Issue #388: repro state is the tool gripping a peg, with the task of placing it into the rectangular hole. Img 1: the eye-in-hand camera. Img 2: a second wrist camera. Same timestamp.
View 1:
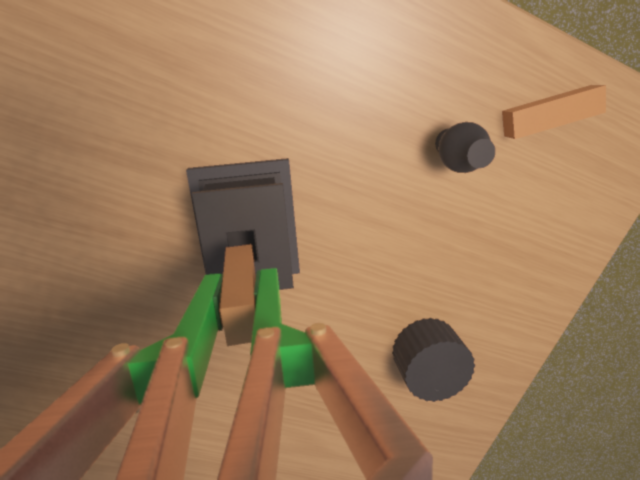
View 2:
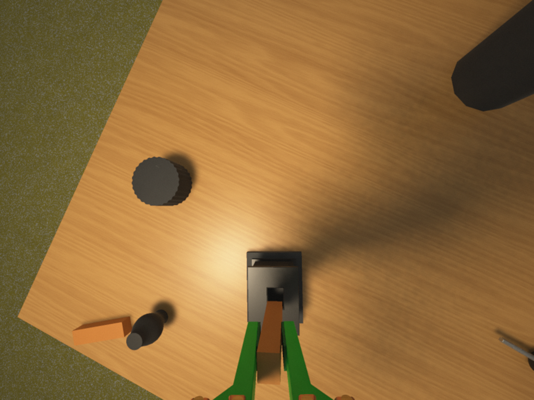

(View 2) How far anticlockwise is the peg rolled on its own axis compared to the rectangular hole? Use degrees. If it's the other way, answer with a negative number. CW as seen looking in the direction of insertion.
0
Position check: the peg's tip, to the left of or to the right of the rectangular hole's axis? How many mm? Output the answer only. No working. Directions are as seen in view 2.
0.1 mm right
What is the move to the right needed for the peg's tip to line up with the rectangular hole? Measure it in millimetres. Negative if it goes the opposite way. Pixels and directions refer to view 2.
-0.1
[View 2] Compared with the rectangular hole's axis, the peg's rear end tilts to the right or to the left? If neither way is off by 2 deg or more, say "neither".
neither
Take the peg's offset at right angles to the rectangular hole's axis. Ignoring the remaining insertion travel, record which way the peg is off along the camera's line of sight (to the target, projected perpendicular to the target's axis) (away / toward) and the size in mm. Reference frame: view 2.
Away, 1.3 mm
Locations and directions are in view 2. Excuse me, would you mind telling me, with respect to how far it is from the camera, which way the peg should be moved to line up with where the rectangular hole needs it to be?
Nearer the camera
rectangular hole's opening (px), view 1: (242, 248)
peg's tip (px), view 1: (240, 261)
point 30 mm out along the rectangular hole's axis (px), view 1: (240, 273)
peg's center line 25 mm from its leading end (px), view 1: (240, 285)
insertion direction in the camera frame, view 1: [-0.14, -0.36, 0.92]
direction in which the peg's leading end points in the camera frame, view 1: [-0.17, -0.36, 0.92]
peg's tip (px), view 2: (274, 311)
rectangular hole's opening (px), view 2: (275, 298)
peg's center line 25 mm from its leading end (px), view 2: (272, 330)
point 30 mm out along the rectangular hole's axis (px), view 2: (274, 317)
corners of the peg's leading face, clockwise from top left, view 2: (267, 301), (282, 301), (282, 321), (267, 321)
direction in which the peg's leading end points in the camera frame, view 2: [0.09, 0.03, 0.99]
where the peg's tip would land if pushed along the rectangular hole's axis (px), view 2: (275, 300)
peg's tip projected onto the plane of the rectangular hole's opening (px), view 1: (242, 246)
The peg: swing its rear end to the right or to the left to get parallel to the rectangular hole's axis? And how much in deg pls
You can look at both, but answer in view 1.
1 deg left
